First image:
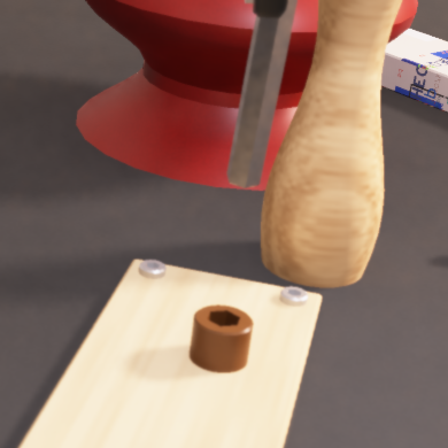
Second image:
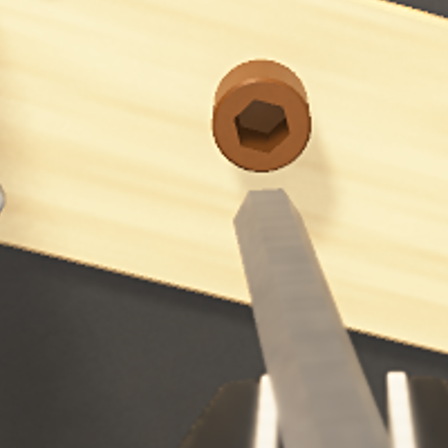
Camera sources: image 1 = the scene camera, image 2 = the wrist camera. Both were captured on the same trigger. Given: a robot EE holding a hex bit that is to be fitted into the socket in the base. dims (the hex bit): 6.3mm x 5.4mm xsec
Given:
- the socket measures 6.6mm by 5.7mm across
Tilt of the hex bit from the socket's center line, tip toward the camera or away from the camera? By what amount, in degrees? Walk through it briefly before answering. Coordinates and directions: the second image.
If it were straight, the hex bit would be seen about 22° from end-on
It's seen about 20° from end-on
Its back end leans 22 - 20 = 2° toward the camera, so its tip points away from the camera
=> away, 2°
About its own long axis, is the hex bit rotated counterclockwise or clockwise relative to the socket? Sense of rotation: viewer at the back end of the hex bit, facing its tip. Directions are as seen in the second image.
counterclockwise
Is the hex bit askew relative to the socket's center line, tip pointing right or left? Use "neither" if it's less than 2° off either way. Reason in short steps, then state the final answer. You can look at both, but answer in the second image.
Tip at (266, 216)
30 mm back along its center line: (311, 362)
If it were straight, that would be at (274, 379)
The difference has a component of 38.3 px right
At about 14.72 px/mm, that's 38.3 / 14.72 = 2.6 mm
Its back end leans asin(2.6 / 30) = 5° that way, so its tip points left
=> left
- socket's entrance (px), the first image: (223, 318)
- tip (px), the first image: (242, 181)
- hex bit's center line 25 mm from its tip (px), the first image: (269, 43)
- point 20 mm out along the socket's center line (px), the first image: (237, 220)
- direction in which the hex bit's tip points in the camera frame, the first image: [-0.13, 0.81, 0.57]
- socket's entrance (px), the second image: (262, 126)
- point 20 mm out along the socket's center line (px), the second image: (264, 188)
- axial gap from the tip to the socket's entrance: 27.5 mm
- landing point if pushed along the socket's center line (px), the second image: (262, 126)
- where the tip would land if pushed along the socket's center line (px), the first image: (223, 318)
